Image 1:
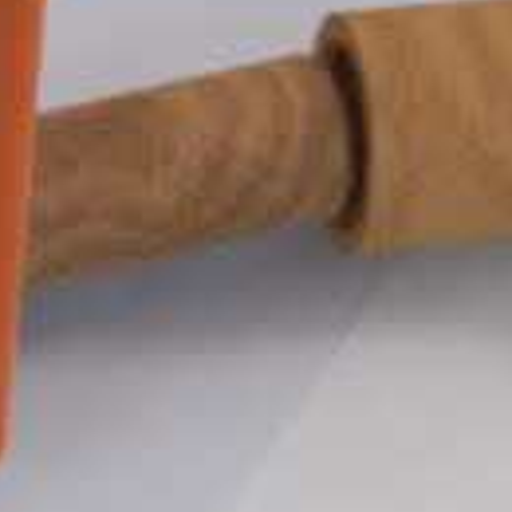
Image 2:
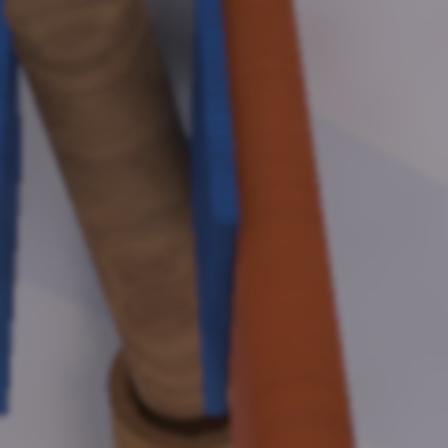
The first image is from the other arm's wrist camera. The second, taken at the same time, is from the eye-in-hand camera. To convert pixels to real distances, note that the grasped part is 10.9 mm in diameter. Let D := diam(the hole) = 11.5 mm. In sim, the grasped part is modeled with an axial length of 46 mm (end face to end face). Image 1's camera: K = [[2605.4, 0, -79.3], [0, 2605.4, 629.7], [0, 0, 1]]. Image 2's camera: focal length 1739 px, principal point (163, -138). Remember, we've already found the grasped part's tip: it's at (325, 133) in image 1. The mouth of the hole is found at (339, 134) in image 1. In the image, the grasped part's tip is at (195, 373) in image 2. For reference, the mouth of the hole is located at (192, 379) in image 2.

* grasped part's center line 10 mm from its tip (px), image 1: (182, 166)
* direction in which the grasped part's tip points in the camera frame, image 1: [0.95, -0.25, 0.18]
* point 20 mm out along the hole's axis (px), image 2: (181, 226)
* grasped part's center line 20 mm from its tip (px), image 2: (145, 221)
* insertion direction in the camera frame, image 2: [0.06, 0.82, 0.57]
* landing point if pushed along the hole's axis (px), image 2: (195, 379)
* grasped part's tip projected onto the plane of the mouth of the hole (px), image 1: (338, 131)

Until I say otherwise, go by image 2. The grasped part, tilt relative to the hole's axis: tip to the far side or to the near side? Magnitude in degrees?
1 degree to the near side

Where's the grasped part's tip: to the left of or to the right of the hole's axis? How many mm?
0.3 mm right

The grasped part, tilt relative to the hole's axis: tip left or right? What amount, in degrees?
9 degrees right

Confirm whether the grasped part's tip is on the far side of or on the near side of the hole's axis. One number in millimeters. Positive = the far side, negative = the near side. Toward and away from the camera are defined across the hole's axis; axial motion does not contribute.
0.0

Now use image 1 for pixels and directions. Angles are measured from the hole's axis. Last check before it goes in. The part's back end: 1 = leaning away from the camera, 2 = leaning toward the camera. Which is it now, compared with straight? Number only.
2
